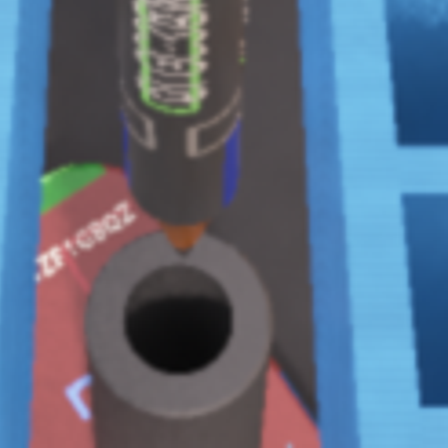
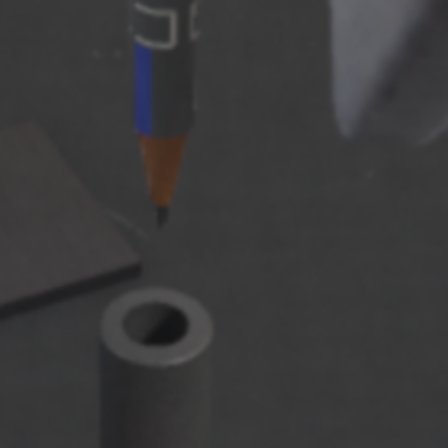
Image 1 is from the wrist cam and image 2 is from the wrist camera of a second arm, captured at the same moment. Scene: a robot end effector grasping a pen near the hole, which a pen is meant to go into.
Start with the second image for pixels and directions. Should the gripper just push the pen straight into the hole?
Yes. It's lined up and straight, so push it straight in.
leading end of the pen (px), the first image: [183, 252]
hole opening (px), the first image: [178, 319]
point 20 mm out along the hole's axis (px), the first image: [178, 246]
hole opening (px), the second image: [155, 324]
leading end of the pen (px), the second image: [161, 226]
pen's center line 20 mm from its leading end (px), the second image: [163, 115]
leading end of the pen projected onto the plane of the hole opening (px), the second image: [158, 323]
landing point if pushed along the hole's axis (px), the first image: [182, 322]
